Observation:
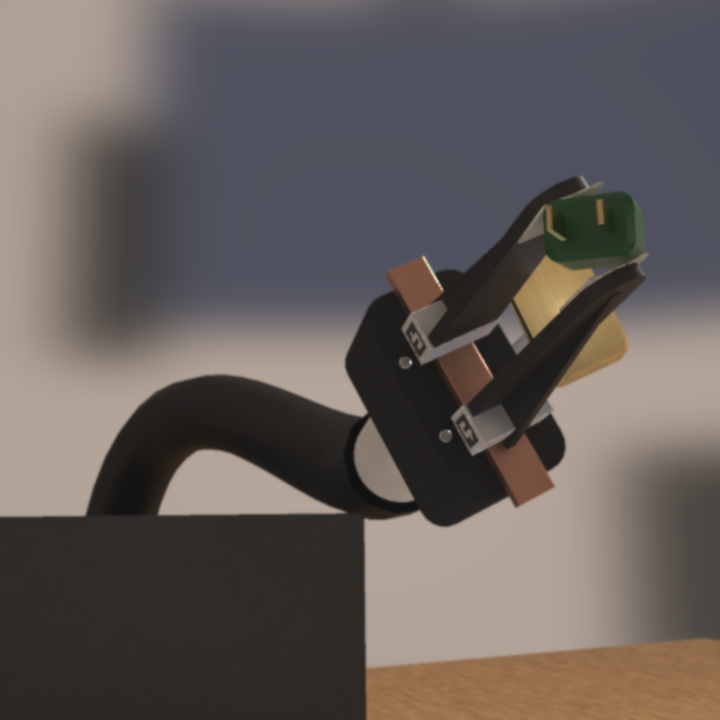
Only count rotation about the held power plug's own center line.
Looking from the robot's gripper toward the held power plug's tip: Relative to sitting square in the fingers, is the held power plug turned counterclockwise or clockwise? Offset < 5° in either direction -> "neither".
counterclockwise
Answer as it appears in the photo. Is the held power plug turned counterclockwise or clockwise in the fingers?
clockwise
